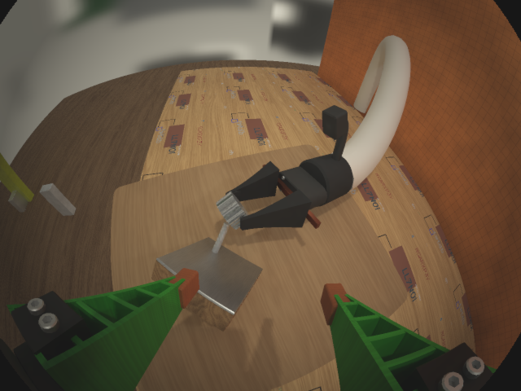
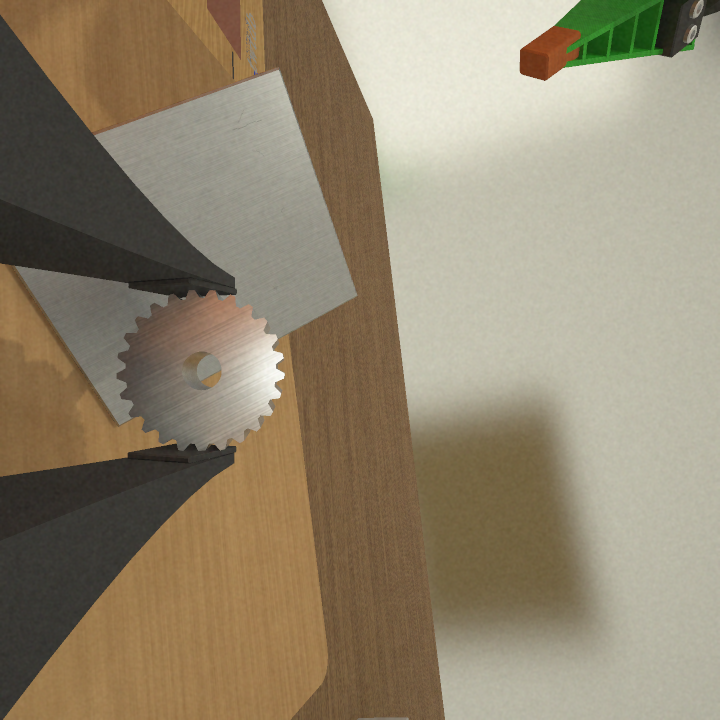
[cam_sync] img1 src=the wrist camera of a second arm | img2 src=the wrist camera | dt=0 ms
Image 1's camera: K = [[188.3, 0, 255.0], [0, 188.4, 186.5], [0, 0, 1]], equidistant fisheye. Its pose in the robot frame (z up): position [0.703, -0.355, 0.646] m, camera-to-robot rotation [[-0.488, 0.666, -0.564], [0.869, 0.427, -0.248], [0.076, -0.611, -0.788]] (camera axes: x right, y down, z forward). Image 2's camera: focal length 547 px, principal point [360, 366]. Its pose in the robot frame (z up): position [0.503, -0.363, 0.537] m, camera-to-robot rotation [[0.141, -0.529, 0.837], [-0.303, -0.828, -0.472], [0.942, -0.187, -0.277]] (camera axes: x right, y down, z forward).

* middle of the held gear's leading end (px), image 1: [226, 215]
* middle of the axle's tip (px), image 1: [227, 223]
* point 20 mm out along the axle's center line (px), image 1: [233, 208]
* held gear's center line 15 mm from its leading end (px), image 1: [236, 208]
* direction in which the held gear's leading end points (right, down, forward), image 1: [-0.80, 0.59, -0.04]
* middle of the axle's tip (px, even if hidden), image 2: [182, 361]
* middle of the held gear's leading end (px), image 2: [214, 370]
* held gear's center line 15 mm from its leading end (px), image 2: [205, 370]
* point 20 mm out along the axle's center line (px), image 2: [202, 382]
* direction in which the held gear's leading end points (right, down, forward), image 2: [-0.13, 0.01, 0.99]
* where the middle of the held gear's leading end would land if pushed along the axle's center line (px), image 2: [204, 361]
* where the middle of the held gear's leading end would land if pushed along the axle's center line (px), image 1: [223, 223]
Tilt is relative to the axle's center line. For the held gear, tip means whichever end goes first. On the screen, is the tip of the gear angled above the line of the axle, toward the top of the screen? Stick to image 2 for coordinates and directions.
No
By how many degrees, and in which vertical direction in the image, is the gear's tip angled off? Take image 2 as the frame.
19° down
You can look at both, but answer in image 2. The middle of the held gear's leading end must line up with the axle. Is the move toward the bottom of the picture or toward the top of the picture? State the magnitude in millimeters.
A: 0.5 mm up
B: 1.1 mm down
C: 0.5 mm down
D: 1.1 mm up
D
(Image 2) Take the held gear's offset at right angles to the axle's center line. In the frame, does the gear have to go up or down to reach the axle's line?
It has to go up in the frame.
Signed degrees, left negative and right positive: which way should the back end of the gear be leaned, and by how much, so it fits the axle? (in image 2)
+21°
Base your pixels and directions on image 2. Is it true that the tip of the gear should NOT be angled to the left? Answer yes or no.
no
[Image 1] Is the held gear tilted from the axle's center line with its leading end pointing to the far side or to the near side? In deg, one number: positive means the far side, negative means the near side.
-5
